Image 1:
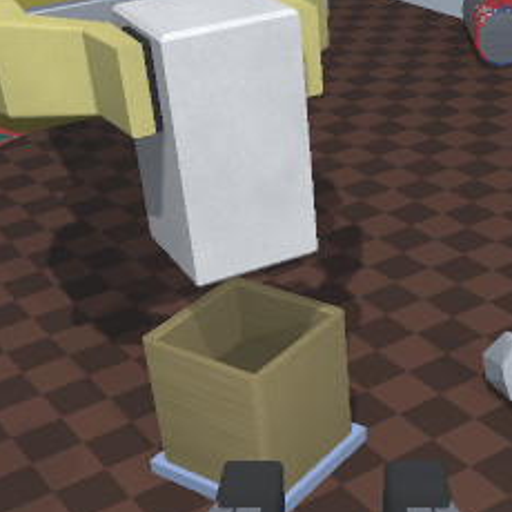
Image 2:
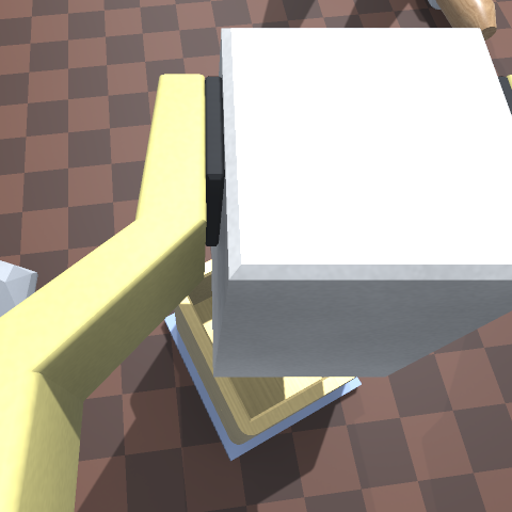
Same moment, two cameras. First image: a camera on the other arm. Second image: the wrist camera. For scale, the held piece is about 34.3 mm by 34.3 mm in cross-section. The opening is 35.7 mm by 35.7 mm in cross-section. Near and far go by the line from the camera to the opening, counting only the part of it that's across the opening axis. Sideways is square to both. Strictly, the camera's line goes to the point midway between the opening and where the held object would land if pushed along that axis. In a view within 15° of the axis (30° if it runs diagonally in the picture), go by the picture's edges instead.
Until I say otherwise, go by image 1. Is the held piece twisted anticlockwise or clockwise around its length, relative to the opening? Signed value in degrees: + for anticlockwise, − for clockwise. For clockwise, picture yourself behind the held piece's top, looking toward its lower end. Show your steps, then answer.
Across its lower end, its midline runs from [178, 262] to [285, 231]
Matched to the opening, that would run from [194, 271] to [269, 223]
So it's rolled about 27° clockwise
=> -27
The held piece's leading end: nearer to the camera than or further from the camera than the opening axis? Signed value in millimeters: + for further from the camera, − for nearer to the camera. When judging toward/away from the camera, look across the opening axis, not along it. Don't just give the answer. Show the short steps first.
Image 1: lower end at [233, 246], opening at [244, 324]
Image 2: lower end at [290, 294], opening at [276, 316]
Let g be the gap along the axis, d the offset away from image 1's camera, and s the offset to the right in image 1
s ≈ -0.3 mm
In image 1 it looks 21.5 mm out along the axis: 0.86 g + 0.51 d = 21.5
In image 2 it looks 5.6 mm out along the axis: 0.28 g - 0.95 d - 0.16 s = 5.6
Solving: g = 24.2 mm, d = 1.3 mm
=> 1.3
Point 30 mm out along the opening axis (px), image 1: [231, 229]
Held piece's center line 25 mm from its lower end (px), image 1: [221, 159]
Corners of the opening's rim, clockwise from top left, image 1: [155, 337], [235, 283], [331, 312], [253, 372]
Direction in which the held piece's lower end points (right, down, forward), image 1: [0.06, 0.82, 0.58]
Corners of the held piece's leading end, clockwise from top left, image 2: [216, 226], [353, 226], [376, 371], [218, 371]
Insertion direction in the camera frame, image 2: [0.00, 0.50, 0.87]
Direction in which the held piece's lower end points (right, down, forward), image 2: [0.00, 0.50, 0.87]
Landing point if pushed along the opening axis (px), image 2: [276, 321]
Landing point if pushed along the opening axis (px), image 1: [242, 322]
